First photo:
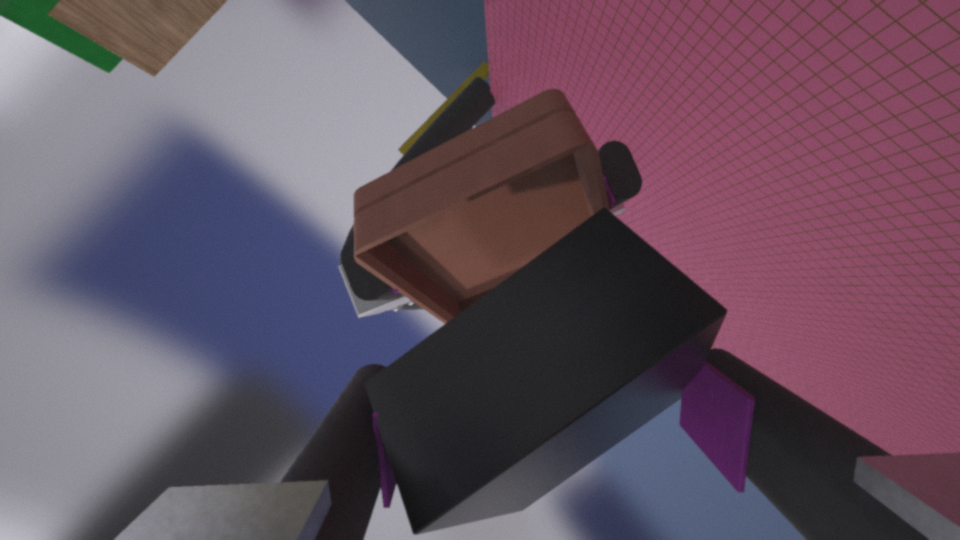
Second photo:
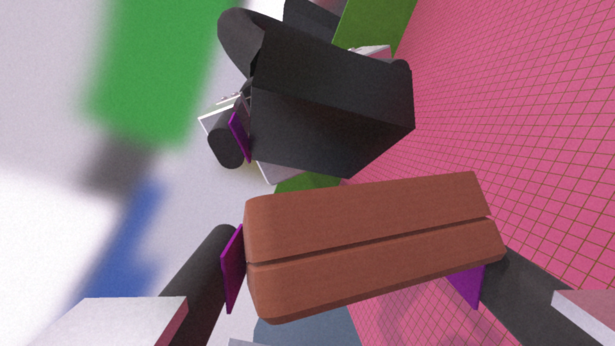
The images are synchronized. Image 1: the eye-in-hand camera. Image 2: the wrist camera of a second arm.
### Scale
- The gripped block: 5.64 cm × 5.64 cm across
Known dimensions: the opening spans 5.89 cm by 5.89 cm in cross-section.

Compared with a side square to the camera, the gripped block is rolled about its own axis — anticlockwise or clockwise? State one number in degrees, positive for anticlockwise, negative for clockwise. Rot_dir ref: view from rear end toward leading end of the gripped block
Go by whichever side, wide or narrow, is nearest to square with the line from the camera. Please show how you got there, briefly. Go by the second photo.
Across its leading end, its midline runs from [249, 132] to [374, 160]
Square to the camera, that would run from [250, 139] to [380, 154]
So it's rolled about 13° anticlockwise
Answer: 13
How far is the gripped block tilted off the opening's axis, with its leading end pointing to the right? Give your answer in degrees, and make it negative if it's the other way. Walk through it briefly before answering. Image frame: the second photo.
Leading end at [315, 147]
20 mm back along its center line: [319, 109]
If it were straight, that would be at [306, 107]
The difference has a component of 12.2 px to the right
At about 2.18 px/mm, that's 12.2 / 2.18 = 5.6 mm
Its rear end leans asin(5.6 / 20) = 16° that way, so its leading end points to the left
Answer: -16
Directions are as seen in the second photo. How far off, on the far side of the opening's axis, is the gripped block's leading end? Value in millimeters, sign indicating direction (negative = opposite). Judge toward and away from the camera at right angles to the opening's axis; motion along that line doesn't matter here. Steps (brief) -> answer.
The second photo: leading end at [315, 147], opening at [334, 207]
The first photo: leading end at [523, 341], opening at [506, 265]
Let g be the gap along the axis, d the offset away from the second photo's camera, and s the offset to the right in the second photo
s ≈ -2.7 mm
In the second photo it looks 26.7 mm out along the axis: 0.99 g - 0.13 d = 26.7
In the first photo it looks 19.6 mm out along the axis: 0.84 g - 0.53 d + 0.11 s = 19.6
Solving: g = 27.8 mm, d = 6.6 mm
Answer: 6.6
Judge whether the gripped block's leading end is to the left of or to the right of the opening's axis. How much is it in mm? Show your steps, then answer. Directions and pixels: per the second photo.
Leading end at [315, 147], opening at [334, 207]
Gap along the axis ≈ 27.7 mm
Pushed straight in, it lands at [328, 210]
Its miss has a component of 7.0 px to the left
Scale that way ≈ 2.61 px/mm
Offset = 7.0 / 2.61 = 2.7 mm
Answer: Left, 2.7 mm
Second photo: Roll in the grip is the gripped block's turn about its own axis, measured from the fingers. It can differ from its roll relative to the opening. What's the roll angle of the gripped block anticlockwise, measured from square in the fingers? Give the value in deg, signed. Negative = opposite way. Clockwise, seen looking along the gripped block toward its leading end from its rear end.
23
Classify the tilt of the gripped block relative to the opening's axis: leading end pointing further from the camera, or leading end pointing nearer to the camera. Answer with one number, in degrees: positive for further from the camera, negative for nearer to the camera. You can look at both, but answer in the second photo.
-7
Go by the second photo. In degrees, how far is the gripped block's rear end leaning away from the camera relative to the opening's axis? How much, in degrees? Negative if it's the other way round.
7
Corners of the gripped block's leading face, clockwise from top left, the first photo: [364, 382], [603, 206], [622, 315], [476, 421]
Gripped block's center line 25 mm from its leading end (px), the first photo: [587, 433]
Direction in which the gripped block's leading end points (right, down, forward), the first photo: [-0.46, -0.66, 0.60]
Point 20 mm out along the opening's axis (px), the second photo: [323, 157]
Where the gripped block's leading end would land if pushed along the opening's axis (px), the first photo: [498, 254]
